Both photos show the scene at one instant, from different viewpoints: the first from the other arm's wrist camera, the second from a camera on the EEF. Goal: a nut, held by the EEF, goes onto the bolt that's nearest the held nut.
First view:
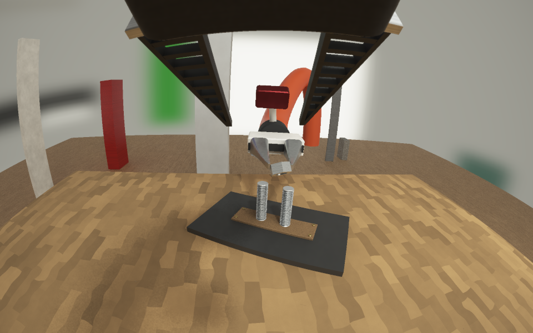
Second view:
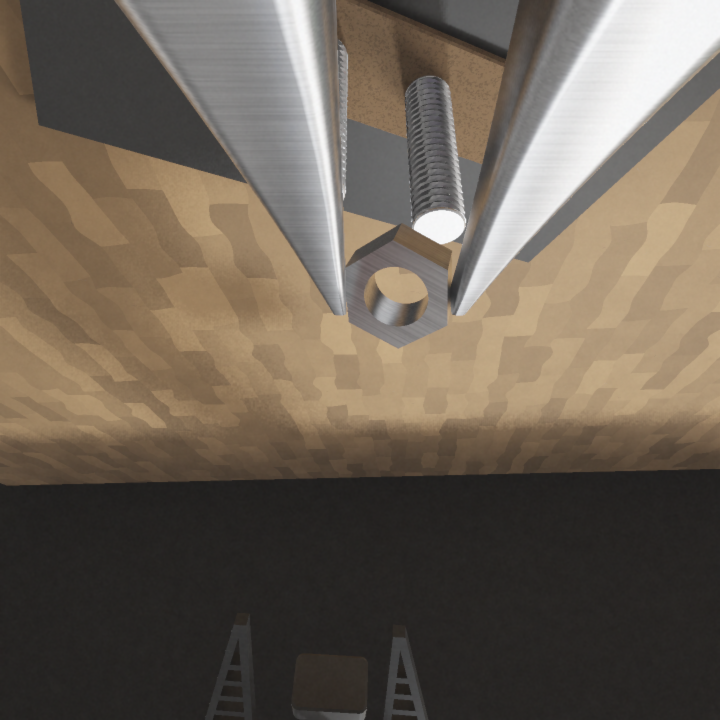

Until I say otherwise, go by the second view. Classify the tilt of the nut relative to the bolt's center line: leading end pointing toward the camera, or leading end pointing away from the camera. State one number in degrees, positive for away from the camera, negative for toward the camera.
32

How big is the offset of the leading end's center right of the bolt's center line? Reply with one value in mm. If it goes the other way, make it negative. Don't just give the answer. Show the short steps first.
Leading end at (404, 276), bolt at (438, 228)
Gap along the axis ≈ 19.1 mm
Pushed straight on, it lands at (401, 221)
Its miss has a component of 36.8 px left
Scale that way ≈ 3.49 px/mm
Offset = 36.8 / 3.49 = 10.5 mm
So: -10.5

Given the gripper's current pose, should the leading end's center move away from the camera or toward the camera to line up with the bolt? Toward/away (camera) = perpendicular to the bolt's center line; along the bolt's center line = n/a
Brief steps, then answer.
The second view: leading end at (404, 276), bolt at (438, 228)
The first view: leading end at (281, 174), bolt at (288, 188)
Let g be the gap along the axis, d the offset away from the second view's camera, and s the offset to the right in the second view
s ≈ -10.5 mm
In the second view it looks 11.5 mm out along the axis: 0.76 g + 0.65 d + 0.03 s = 11.5
In the first view it looks 17.7 mm out along the axis: 0.91 g - 0.4 d + 0.12 s = 17.7
Solving: g = 19.0 mm, d = -4.1 mm
So: Away

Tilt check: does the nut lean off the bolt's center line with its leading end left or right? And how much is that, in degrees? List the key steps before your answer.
Leading end at (404, 276)
10 mm back along its center line: (398, 291)
If it were straight, that would be at (405, 307)
The difference has a component of 5.7 px left
At about 3.88 px/mm, that's 5.7 / 3.88 = 1.5 mm
Its back end leans asin(1.5 / 10) = 9° that way, so its leading end points right
So: Right, 9 degrees
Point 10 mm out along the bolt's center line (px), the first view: (289, 181)
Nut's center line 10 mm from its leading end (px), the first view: (279, 166)
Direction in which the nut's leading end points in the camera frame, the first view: [0.19, 0.97, -0.17]
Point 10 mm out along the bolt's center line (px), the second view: (441, 255)
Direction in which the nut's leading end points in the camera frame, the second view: [0.22, -0.52, 0.83]
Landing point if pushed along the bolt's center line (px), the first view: (280, 187)
